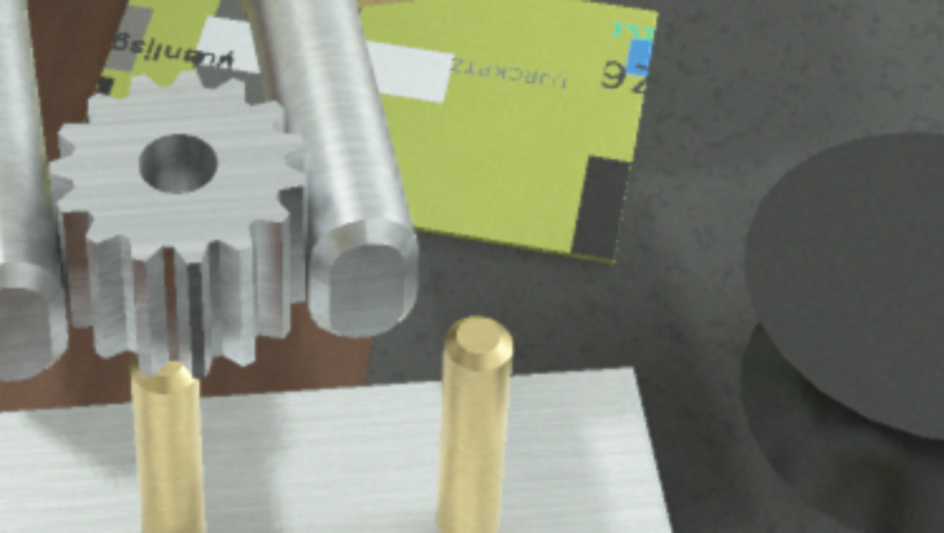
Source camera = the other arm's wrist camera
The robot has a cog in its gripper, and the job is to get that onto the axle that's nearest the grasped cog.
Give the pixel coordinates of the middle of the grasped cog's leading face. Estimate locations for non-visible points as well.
[183, 279]
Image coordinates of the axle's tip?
[163, 358]
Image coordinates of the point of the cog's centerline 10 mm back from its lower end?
[180, 220]
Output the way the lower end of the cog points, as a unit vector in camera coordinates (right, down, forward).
[0.05, 0.75, 0.66]
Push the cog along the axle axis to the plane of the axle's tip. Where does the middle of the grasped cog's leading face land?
[190, 418]
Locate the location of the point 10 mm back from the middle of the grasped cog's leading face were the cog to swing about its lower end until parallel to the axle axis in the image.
[180, 220]
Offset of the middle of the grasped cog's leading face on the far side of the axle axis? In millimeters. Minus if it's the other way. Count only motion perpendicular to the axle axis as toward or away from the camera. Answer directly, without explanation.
-9.1
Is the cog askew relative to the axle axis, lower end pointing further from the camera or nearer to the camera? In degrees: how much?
0°
